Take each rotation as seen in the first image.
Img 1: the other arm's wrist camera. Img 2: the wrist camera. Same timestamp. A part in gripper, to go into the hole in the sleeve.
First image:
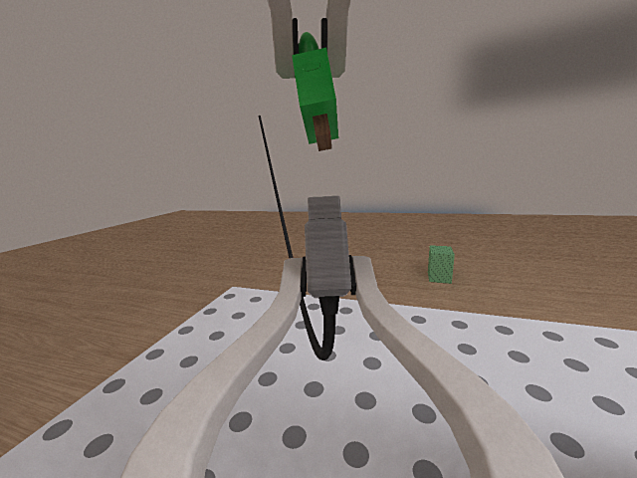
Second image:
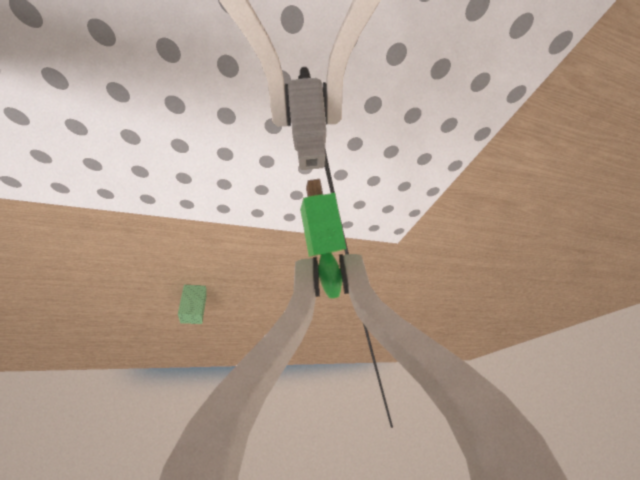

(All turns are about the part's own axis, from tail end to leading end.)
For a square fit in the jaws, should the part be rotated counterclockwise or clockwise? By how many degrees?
Clockwise, 9°
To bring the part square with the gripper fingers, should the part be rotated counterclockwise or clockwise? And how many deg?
Clockwise, 9°
